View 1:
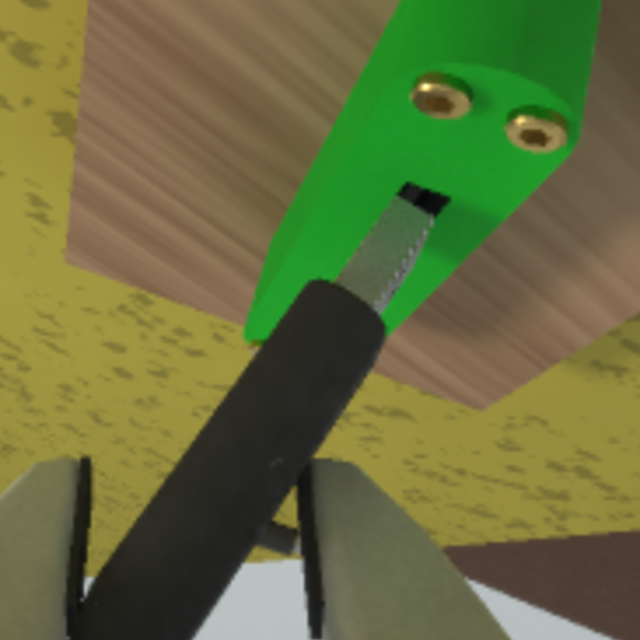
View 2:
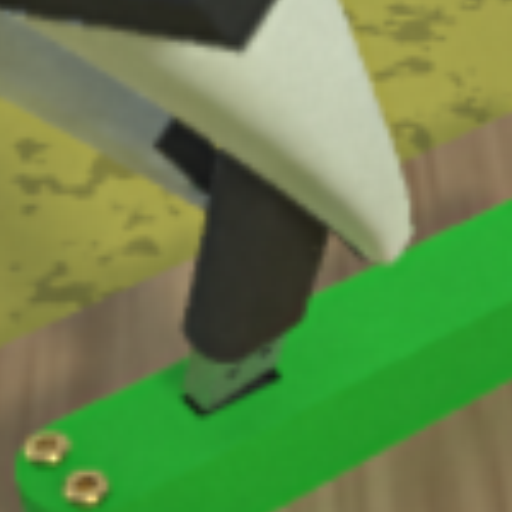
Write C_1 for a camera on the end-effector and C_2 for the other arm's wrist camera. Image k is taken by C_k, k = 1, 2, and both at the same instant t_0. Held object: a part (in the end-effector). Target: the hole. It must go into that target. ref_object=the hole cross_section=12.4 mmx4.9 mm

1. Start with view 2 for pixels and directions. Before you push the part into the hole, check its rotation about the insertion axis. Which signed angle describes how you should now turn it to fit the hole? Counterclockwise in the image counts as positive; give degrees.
-8°
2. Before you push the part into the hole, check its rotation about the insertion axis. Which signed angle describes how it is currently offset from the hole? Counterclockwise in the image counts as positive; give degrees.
+8°
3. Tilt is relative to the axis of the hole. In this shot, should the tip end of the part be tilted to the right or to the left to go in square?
It should be tilted to the right.
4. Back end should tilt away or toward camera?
away
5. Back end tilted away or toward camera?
toward
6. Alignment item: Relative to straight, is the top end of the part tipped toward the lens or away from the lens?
The top end is tipped 14° toward the lens.
